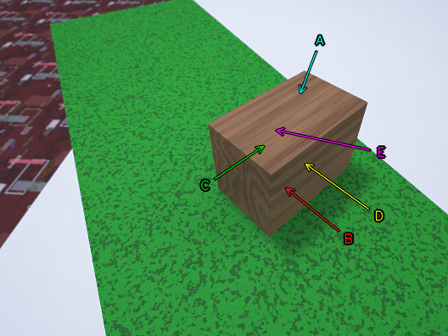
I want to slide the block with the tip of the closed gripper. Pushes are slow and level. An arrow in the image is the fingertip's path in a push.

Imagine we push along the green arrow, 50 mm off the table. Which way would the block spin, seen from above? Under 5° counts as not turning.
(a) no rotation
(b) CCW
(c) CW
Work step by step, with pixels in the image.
The push goes from (214, 179) to (263, 146).
In the image, it goes mostly right.
The center of mass is at (287, 148). Projected to the push's height, it's at (289, 123).
The push's line passes through the center of mass.
Pushing right, through the center of mass, slides it with almost no turn.
Answer: a
